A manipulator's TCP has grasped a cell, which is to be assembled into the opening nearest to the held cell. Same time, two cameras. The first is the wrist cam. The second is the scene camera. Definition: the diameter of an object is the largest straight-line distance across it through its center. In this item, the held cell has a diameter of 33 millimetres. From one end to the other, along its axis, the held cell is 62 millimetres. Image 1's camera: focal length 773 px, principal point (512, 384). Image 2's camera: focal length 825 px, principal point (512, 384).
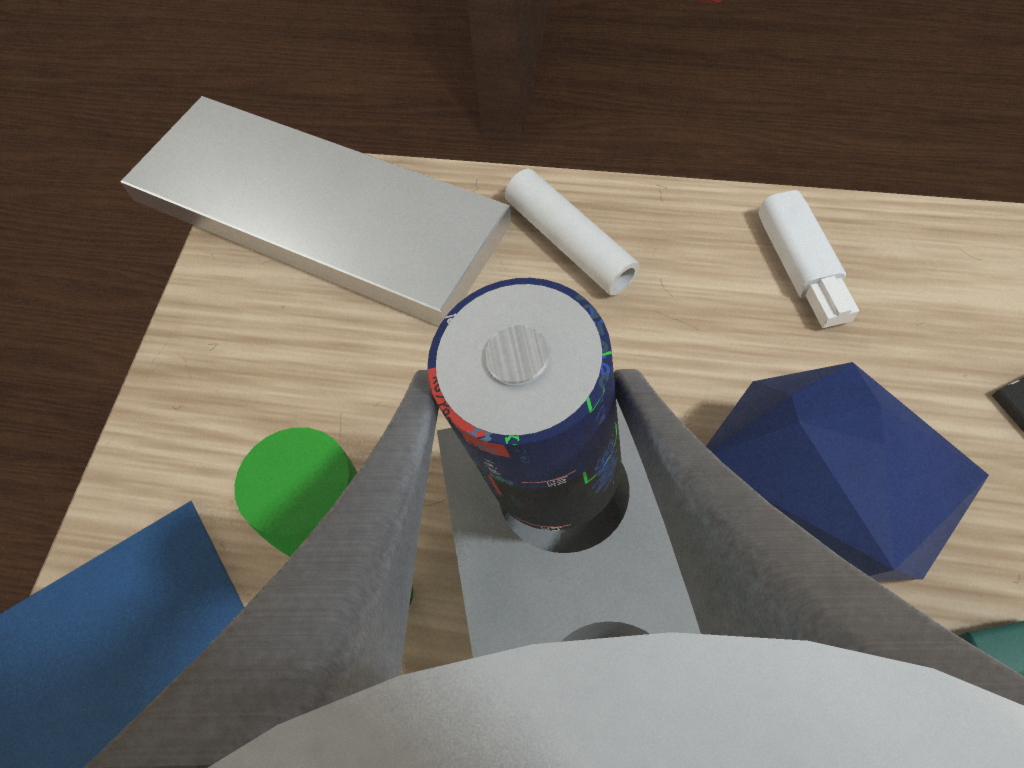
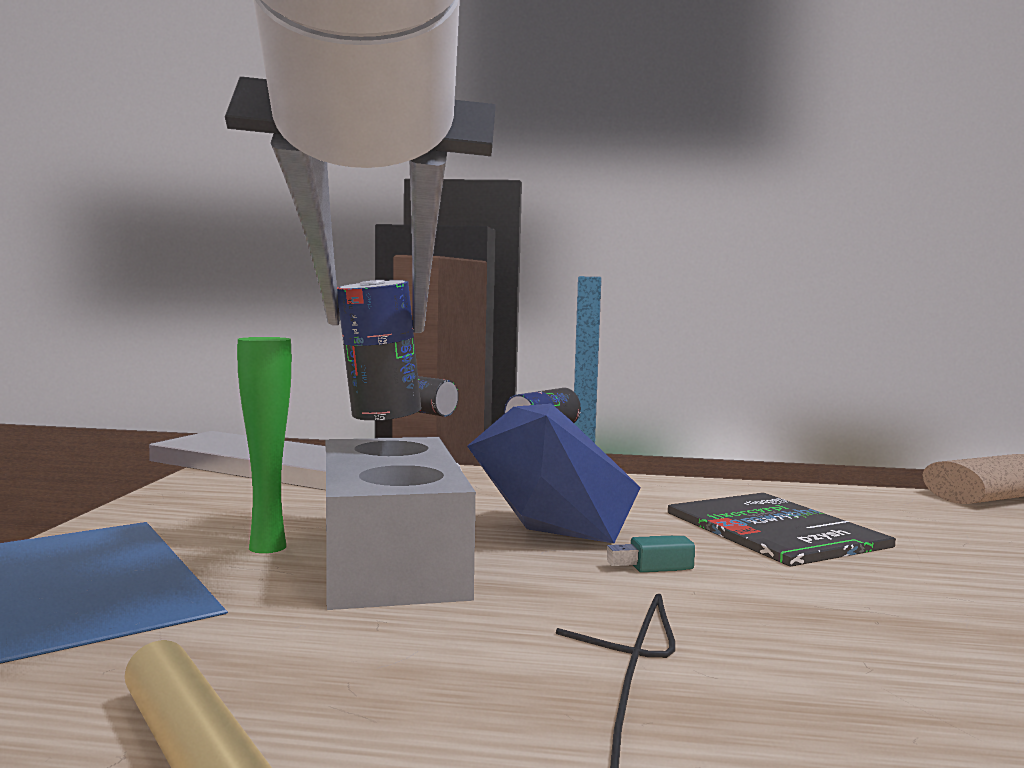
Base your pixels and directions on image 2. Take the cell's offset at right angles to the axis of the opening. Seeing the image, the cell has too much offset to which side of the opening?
The left
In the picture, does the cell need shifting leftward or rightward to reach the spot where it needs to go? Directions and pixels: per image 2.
It needs shifting rightward.
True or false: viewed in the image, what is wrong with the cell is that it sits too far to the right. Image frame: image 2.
False
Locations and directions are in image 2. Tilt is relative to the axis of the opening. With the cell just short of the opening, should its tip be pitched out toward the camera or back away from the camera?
Out toward the camera
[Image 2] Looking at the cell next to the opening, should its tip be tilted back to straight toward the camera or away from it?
Its tip should be tilted back toward the camera.
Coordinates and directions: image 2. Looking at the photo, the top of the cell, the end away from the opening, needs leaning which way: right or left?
right
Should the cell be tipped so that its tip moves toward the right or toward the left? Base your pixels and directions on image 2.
Its tip should move toward the left.
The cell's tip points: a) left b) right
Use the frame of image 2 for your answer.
b
